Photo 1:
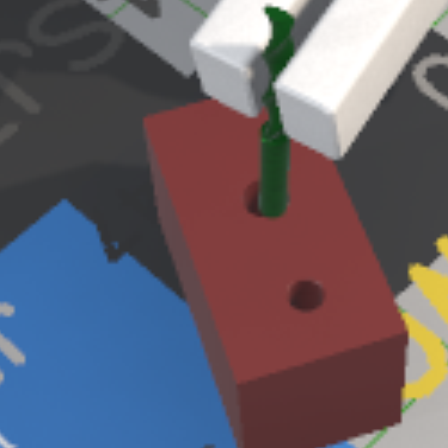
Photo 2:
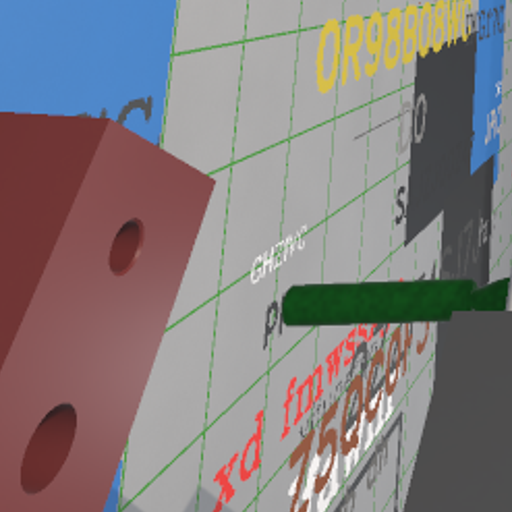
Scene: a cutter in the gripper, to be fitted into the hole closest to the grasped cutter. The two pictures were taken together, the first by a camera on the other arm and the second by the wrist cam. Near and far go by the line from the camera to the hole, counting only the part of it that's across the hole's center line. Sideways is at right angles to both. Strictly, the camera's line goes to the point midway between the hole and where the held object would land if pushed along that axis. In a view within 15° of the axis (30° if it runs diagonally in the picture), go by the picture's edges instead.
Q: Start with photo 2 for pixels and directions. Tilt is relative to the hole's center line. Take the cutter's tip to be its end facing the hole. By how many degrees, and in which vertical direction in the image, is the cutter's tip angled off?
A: 6.0° down

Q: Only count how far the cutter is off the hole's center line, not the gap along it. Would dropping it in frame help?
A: No

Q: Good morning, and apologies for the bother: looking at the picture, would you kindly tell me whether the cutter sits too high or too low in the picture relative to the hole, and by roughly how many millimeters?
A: Too low, by 5.9 mm
